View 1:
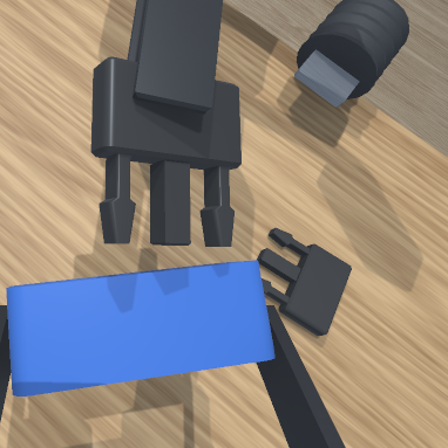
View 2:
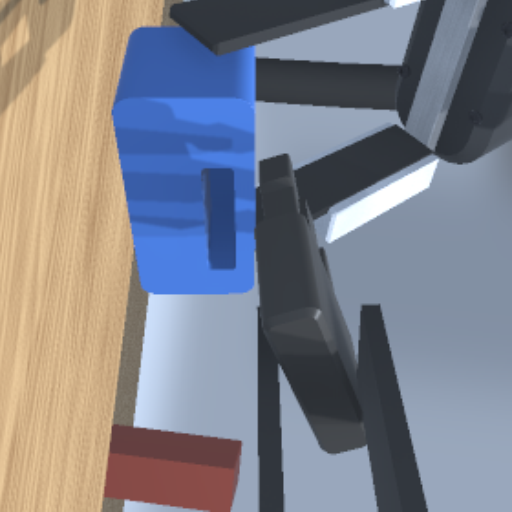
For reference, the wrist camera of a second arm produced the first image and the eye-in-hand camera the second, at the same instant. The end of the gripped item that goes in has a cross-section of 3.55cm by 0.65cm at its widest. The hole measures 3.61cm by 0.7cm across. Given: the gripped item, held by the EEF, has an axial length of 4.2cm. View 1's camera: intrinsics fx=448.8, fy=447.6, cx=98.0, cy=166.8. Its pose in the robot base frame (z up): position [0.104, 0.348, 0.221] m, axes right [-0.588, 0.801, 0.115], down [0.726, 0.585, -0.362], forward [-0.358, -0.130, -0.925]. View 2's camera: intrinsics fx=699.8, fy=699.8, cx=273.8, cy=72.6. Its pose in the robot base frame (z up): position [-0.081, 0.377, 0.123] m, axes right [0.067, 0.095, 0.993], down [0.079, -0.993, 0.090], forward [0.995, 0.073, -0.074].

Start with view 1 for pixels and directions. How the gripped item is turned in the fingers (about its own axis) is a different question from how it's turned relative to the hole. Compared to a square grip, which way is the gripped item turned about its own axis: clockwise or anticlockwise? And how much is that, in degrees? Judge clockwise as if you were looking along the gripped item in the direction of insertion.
Anticlockwise, 17.0 deg
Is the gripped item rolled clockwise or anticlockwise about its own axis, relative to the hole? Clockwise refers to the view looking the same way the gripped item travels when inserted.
Anticlockwise
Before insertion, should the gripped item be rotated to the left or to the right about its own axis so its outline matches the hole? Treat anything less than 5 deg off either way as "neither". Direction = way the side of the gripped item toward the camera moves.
Left
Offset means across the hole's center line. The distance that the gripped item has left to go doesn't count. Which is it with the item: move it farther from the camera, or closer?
Move it farther from the camera, 13.5 mm.
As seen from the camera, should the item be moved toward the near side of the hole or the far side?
far
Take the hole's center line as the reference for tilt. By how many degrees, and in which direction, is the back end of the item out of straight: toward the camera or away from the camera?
1.7°, toward the camera
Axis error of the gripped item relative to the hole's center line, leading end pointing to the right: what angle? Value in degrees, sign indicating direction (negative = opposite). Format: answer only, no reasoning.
-7.6
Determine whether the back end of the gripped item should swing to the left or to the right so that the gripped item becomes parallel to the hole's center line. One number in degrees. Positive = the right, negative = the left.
-7.6
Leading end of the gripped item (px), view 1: (170, 245)
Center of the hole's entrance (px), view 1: (116, 275)
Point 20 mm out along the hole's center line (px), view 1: (108, 200)
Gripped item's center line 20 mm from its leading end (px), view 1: (169, 162)
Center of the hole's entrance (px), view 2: (219, 222)
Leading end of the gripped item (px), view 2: (294, 211)
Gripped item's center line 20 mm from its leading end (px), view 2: (305, 285)
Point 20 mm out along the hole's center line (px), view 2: (216, 299)
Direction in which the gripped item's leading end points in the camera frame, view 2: [-0.08, -0.53, 0.84]
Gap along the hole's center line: 5.8 mm
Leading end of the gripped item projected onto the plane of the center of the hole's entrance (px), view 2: (293, 191)
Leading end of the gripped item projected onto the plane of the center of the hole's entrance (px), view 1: (173, 270)
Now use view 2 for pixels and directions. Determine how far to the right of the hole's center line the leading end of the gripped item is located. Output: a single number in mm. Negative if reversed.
+16.5
